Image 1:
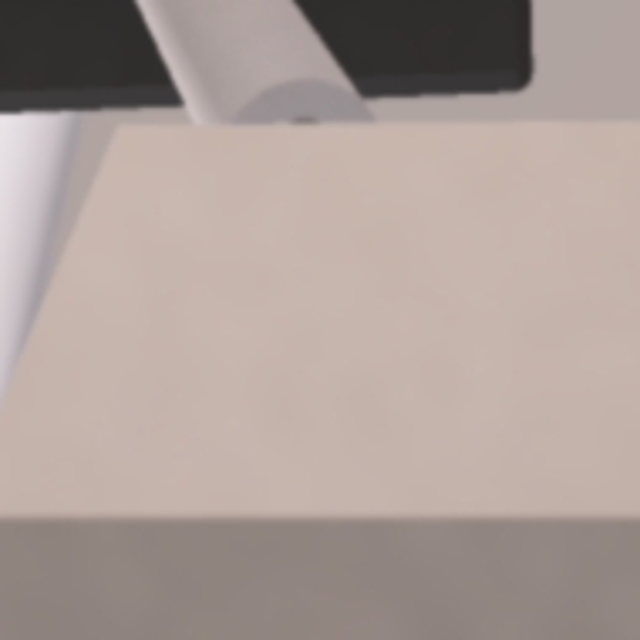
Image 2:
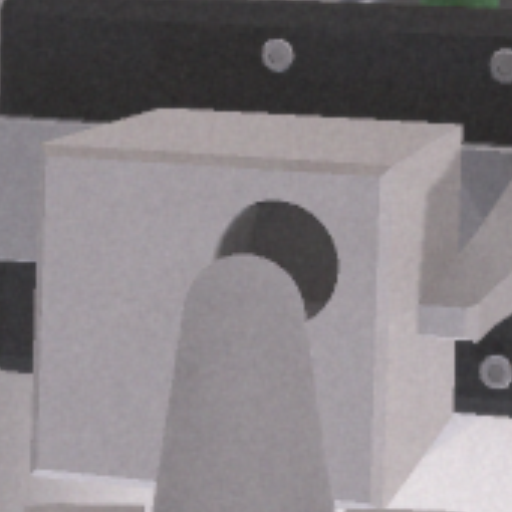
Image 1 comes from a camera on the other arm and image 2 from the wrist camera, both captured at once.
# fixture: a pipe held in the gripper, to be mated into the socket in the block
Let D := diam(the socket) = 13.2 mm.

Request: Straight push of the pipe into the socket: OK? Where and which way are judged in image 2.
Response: No. Swing the pipe's back end 13 degrees left, pivoting on its tip. Move the pipe 3.3 mm left. Then slide it straight in.
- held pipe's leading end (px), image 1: (302, 158)
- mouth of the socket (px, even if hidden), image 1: (333, 302)
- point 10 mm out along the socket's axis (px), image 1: (340, 243)
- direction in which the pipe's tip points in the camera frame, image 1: [0.18, 0.18, -0.97]
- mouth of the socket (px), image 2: (275, 264)
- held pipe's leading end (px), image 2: (243, 315)
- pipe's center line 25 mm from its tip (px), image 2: (243, 366)
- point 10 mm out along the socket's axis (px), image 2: (253, 278)
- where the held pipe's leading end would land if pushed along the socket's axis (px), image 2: (306, 271)
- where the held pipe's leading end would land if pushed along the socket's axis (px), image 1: (275, 309)
